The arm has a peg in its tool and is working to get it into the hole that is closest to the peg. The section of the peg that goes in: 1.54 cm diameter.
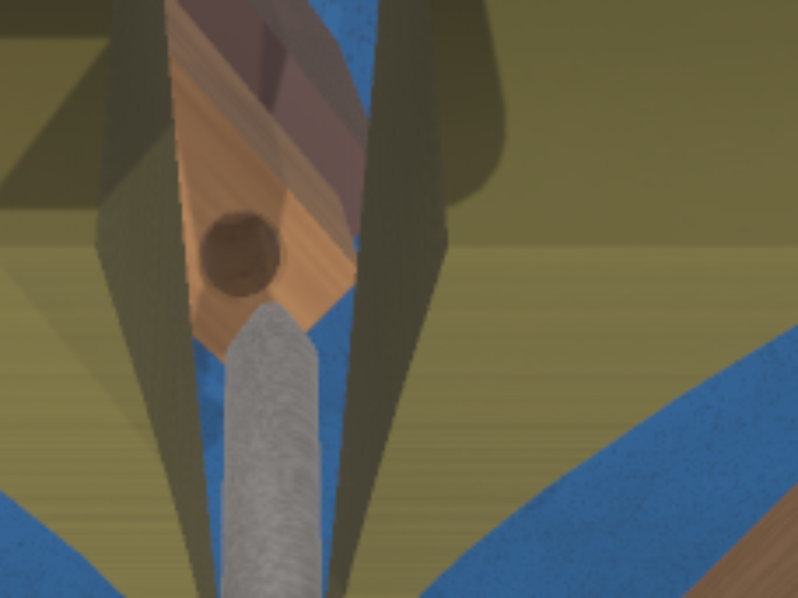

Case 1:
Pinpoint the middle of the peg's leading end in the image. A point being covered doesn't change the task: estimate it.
(271, 316)
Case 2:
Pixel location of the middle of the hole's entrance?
(242, 260)
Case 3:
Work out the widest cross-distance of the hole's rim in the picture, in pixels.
84
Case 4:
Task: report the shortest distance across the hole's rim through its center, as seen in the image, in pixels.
78
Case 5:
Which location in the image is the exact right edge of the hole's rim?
(280, 250)
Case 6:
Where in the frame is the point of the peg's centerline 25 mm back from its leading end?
(271, 440)
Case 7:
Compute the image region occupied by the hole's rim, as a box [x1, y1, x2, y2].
[203, 216, 280, 300]
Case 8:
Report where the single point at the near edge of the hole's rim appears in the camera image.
(234, 217)
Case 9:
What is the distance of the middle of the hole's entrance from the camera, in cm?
20.1 cm
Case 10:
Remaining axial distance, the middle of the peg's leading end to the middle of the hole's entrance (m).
0.0351 m
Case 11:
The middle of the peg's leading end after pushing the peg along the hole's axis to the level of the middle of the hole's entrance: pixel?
(251, 216)
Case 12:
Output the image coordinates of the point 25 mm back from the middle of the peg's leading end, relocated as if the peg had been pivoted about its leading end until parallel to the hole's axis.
(288, 405)
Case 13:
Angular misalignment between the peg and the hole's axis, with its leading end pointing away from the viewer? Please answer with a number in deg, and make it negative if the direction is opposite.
-15
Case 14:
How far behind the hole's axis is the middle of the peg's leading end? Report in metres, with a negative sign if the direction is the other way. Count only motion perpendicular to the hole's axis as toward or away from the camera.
-0.0073
